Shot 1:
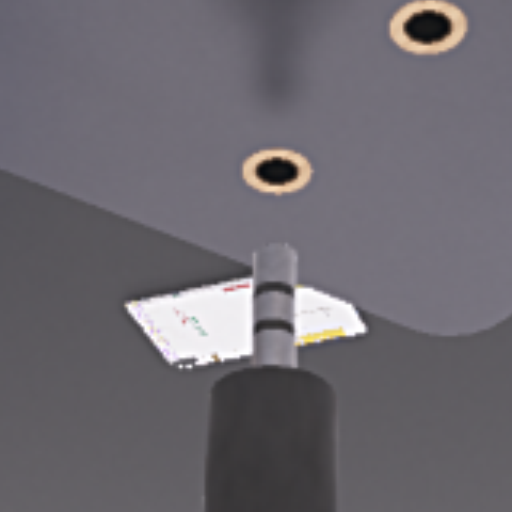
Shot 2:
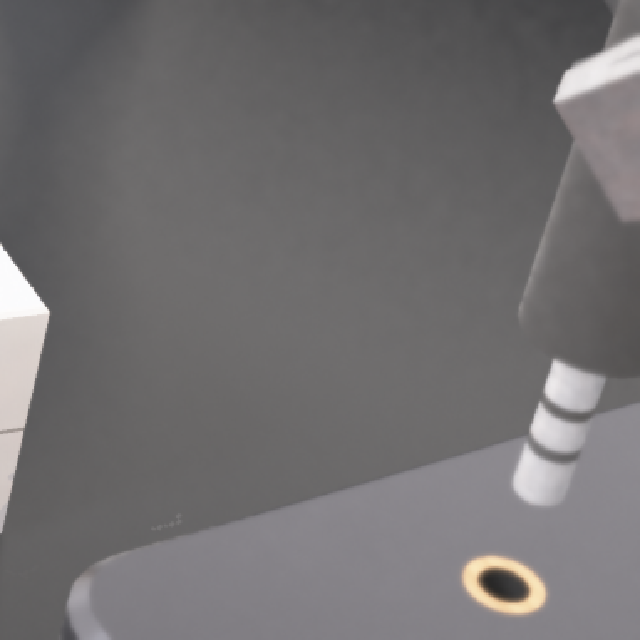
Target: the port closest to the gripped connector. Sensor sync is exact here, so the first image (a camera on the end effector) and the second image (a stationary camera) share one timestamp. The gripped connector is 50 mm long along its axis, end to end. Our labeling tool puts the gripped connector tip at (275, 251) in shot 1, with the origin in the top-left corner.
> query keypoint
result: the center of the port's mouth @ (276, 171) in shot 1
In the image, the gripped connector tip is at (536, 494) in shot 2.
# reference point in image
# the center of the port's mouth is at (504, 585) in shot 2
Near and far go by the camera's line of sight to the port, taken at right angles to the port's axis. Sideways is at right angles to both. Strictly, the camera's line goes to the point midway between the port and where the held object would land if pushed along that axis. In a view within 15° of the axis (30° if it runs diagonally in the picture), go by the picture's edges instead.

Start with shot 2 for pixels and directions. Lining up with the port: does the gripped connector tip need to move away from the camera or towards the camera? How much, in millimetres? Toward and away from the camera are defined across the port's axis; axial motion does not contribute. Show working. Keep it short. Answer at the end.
Shot 2: tip at (536, 494), port at (504, 585)
Shot 1: tip at (275, 251), port at (276, 171)
Let g be the gap along the axis, d the offset away from shot 2's camera, and s the offset to the right in shot 2
s ≈ 0.1 mm
In shot 2 it looks 6.5 mm out along the axis: 0.79 g + 0.62 d = 6.5
In shot 1 it looks -0.1 mm across the axis (right is positive): -1.0 d - 0.09 s = -0.1
Solving: g = 8.2 mm, d = 0.1 mm
So: 0.1 mm towards
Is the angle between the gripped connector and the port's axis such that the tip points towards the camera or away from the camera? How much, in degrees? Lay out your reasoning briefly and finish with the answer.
If it were straight, the gripped connector would be seen about 54° from end-on
It's seen about 54° from end-on
Its tail end leans 54 - 54 = 0°
So: 0°
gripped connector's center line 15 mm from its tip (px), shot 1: (272, 411)
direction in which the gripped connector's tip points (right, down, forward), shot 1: [0.00, -0.83, 0.56]
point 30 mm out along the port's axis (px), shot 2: (624, 236)
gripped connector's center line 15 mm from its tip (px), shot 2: (597, 319)
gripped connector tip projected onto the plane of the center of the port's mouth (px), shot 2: (505, 585)
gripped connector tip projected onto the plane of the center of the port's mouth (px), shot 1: (276, 170)
